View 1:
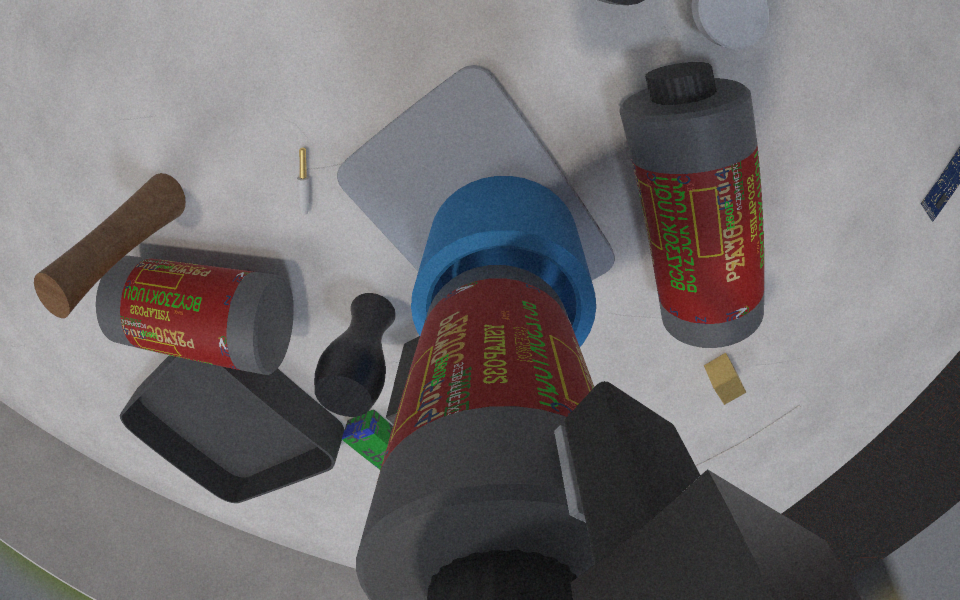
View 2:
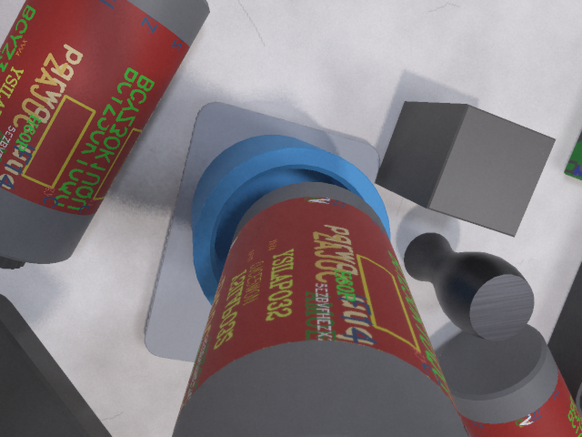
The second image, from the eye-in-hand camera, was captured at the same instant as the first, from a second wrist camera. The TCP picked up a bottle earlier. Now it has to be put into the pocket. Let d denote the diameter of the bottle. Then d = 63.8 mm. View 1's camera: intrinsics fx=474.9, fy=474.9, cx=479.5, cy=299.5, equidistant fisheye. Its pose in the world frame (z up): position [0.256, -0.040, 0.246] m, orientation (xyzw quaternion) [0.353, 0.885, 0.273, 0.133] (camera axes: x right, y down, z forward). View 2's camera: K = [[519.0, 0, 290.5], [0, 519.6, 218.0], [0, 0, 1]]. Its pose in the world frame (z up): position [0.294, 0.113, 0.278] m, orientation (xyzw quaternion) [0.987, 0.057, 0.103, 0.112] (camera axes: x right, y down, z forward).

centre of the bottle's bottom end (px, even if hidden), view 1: [496, 332]
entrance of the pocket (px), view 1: [503, 314]
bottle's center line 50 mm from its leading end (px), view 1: [498, 392]
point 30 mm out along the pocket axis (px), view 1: [503, 358]
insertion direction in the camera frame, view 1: [0.04, -0.58, 0.82]
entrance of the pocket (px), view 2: [295, 248]
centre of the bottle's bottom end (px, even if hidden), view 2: [310, 255]
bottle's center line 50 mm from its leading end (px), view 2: [312, 323]
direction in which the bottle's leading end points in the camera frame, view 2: [0.02, -0.36, 0.93]
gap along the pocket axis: 9.3 mm
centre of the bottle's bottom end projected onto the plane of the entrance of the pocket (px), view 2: [305, 248]
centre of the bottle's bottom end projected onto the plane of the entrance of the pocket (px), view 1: [497, 319]
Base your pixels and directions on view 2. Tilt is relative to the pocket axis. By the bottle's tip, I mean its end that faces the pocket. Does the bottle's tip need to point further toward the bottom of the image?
Yes
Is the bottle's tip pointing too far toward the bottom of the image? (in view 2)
No
